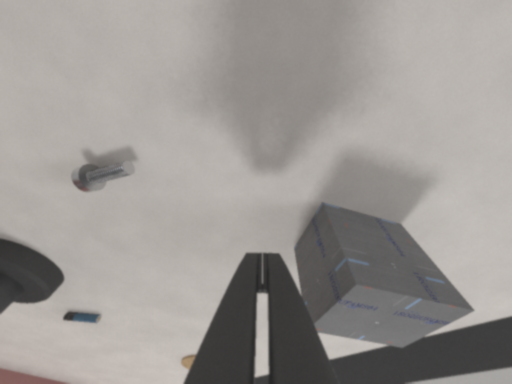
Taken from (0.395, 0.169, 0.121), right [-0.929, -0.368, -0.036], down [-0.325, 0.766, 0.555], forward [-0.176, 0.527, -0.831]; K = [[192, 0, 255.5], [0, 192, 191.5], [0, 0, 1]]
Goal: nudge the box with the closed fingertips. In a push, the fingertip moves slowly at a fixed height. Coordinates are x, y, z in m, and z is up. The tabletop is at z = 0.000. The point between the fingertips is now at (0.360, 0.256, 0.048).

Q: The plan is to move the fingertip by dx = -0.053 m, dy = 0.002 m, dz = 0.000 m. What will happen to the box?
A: It slides along with almost no turn.
